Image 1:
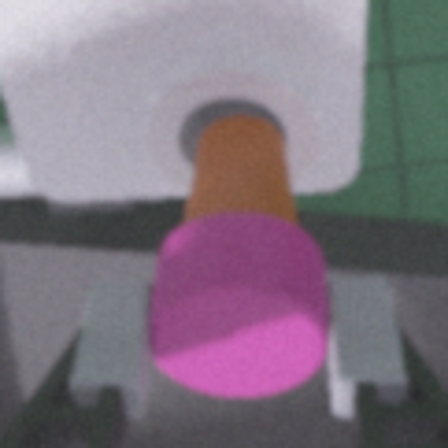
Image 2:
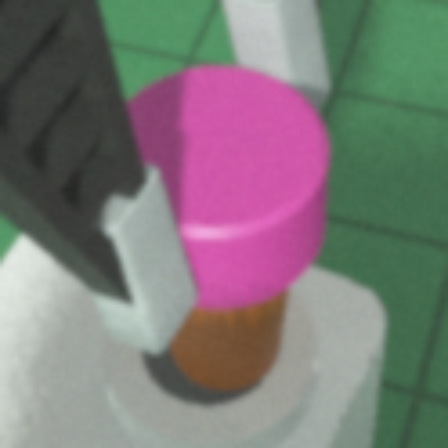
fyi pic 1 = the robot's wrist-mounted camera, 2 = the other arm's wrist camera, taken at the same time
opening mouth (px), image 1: (232, 141)
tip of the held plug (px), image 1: (241, 149)
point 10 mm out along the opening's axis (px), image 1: (231, 176)
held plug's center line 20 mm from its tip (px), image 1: (240, 224)
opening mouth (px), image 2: (208, 345)
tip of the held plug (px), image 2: (225, 341)
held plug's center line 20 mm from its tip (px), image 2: (221, 266)
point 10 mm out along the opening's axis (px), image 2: (205, 309)
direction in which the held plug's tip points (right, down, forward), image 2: [0.08, 0.63, 0.77]
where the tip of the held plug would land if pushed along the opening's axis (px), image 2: (226, 342)
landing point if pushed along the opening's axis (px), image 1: (241, 149)
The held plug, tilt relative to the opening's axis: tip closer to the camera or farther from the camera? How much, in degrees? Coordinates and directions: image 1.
0 degrees
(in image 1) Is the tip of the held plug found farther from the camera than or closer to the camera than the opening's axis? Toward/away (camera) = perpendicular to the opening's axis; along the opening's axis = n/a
farther
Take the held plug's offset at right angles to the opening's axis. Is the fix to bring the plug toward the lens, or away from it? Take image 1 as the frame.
Toward the lens, 2 mm.
